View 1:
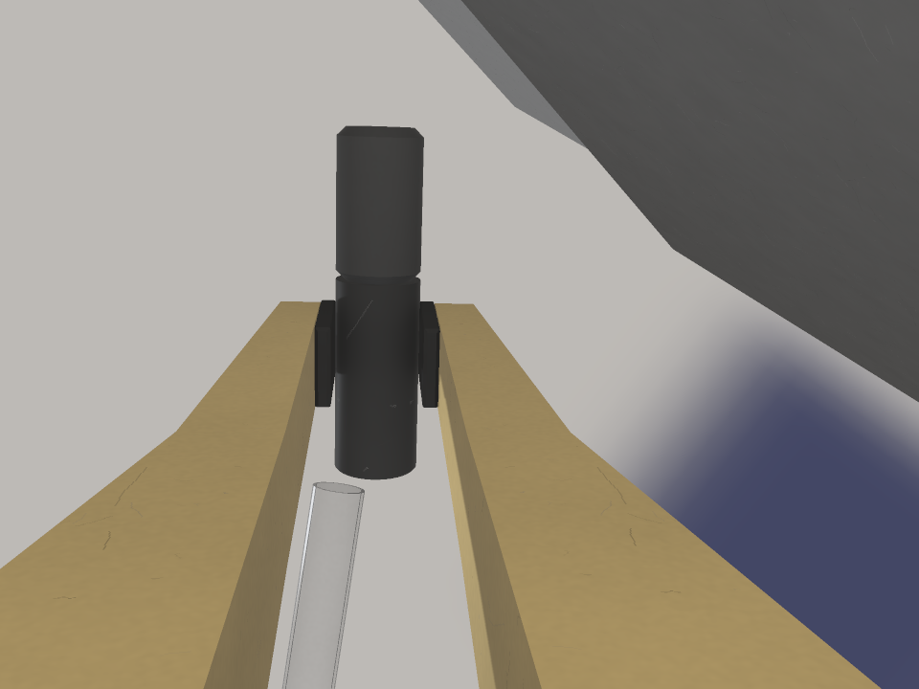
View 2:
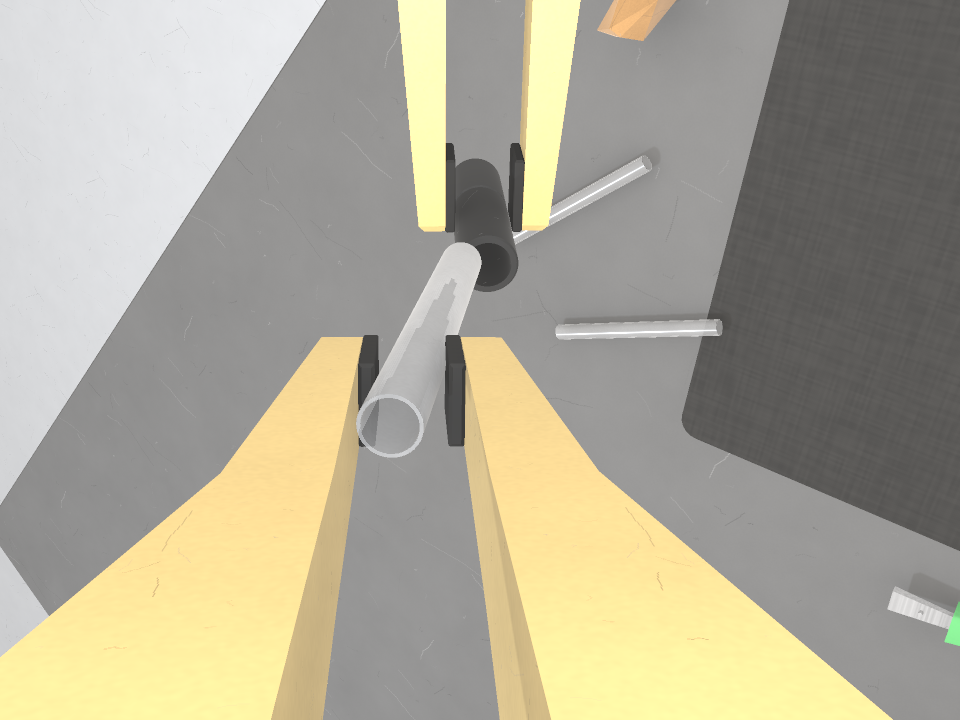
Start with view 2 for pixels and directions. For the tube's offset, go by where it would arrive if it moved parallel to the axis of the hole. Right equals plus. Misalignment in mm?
-6 mm
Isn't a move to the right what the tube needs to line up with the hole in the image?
Yes
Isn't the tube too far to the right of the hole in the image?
No
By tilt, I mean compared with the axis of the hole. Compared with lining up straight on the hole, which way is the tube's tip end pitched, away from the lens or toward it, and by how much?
Away from the lens, 12°
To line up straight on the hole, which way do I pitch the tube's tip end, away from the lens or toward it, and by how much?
Toward the lens, 12°
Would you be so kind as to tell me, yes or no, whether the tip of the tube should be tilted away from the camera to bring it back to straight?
No
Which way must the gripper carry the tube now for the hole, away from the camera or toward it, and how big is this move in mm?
Away from the camera, 3 mm.
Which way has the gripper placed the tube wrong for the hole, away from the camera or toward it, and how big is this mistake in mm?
Toward the camera, 3 mm.
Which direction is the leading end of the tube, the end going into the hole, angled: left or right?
right
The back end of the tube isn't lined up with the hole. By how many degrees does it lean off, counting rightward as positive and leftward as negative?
-6°
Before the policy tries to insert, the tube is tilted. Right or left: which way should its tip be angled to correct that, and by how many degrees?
Left, 6 degrees
